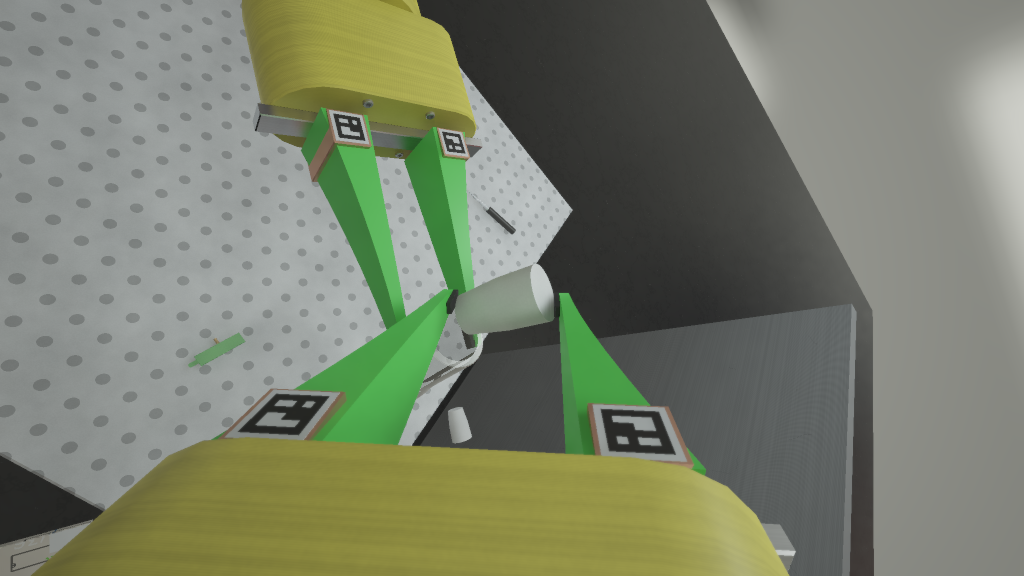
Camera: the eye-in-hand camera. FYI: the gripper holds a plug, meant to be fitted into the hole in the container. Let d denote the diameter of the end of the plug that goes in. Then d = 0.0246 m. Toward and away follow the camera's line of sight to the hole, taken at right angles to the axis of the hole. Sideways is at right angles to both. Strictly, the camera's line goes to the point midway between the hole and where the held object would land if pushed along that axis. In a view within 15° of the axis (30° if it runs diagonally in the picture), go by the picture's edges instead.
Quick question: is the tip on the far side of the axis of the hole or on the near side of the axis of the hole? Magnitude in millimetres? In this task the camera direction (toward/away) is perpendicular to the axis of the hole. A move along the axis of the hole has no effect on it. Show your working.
Tip at [466, 314], hole at [455, 335]
Gap along the axis ≈ 8.2 mm
Pushed straight in, it lands at [458, 320]
Its miss has a component of 10.8 px to the far side
Scale that way ≈ 1.72 px/mm
Offset = 10.8 / 1.72 = 6.3 mm
Answer: 6.3 mm to the far side

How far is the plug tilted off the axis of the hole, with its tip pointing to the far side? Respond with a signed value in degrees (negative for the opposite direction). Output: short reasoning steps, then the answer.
If it were straight, the plug would be seen about 38° from end-on
It's seen about 60° from end-on
Its tail end leans 60 - 38 = 22° to the far side, so its tip points to the near side
Answer: -22

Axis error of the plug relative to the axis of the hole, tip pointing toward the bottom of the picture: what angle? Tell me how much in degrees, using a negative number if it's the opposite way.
-18
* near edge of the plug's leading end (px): [458, 323]
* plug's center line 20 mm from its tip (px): [503, 303]
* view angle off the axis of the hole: 35°
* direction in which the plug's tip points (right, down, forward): [-0.89, 0.27, 0.37]
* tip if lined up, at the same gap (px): [464, 329]
